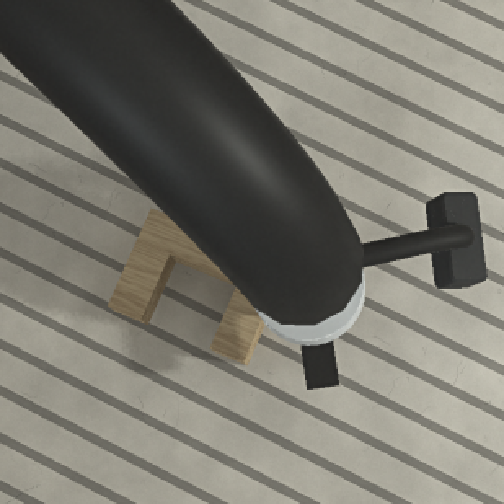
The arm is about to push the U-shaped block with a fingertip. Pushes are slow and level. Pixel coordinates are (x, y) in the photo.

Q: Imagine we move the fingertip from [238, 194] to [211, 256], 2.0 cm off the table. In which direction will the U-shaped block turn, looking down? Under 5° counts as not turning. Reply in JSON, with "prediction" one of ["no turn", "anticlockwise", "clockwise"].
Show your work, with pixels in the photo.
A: In the photo, it goes mostly down.
The center of mass is at [203, 279].
The push's line passes through the center of mass.
Pushing down, through the center of mass, slides it with almost no turn.
Answer: {"prediction": "no turn"}
